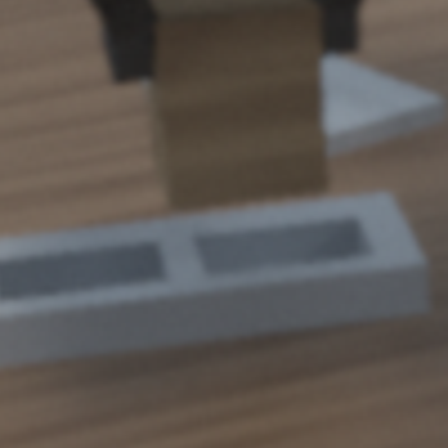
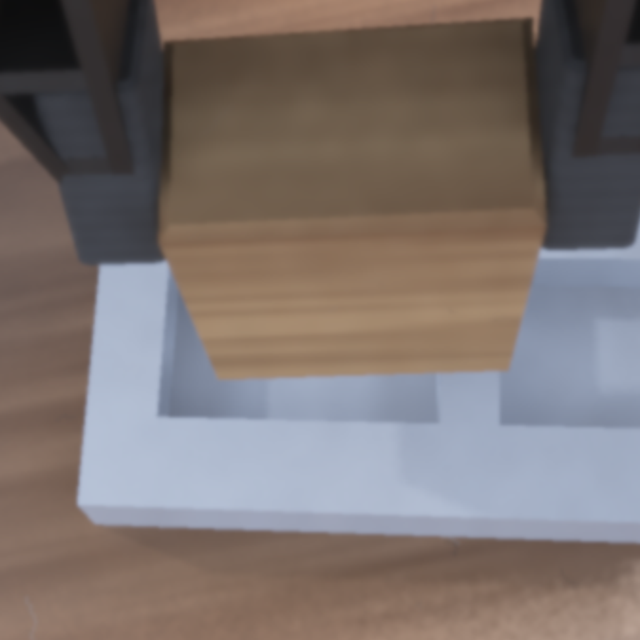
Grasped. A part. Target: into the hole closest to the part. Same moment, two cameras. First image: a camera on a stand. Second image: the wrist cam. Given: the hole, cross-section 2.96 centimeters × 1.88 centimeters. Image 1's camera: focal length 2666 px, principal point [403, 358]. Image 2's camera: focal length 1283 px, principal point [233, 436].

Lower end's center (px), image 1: [241, 188]
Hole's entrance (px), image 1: [283, 245]
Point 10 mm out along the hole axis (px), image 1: [279, 192]
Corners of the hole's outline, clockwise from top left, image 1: [193, 236], [357, 216], [376, 255], [205, 276]
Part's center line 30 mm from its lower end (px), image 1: [230, 19]
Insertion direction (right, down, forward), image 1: [0.05, 0.91, 0.42]
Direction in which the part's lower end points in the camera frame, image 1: [0.04, 0.92, 0.40]
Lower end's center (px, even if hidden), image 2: [360, 297]
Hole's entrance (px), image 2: [300, 336]
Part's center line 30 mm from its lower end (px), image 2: [348, 149]
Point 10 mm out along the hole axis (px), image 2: [294, 299]
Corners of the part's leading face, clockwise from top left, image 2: [230, 233], [490, 221], [497, 365], [229, 373]
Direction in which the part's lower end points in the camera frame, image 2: [0.12, 0.27, 0.96]
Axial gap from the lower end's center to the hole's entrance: 11 mm
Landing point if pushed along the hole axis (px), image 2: [361, 339]
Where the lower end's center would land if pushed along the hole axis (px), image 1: [246, 249]

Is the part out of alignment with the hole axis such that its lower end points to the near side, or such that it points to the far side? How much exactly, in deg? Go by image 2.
Far side, 1°

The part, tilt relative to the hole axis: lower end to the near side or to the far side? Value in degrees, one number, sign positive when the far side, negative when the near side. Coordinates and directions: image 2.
1

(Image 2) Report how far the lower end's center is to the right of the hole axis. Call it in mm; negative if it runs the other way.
6

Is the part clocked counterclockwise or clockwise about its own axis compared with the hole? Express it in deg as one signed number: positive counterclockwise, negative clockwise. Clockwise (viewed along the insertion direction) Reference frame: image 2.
3

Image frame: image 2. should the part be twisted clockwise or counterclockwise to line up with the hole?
clockwise

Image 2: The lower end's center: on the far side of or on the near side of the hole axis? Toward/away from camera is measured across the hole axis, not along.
Near side

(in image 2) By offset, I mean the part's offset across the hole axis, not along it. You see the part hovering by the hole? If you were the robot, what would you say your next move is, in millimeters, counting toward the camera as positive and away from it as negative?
-1 mm

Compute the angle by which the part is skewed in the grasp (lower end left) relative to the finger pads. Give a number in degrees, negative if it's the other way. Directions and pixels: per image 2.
-2

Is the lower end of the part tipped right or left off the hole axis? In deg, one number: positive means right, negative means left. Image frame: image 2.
1

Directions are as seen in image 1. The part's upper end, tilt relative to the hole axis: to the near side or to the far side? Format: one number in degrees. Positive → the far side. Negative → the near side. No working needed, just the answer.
1

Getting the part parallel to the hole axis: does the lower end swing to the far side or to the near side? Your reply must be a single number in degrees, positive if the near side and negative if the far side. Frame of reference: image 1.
-1
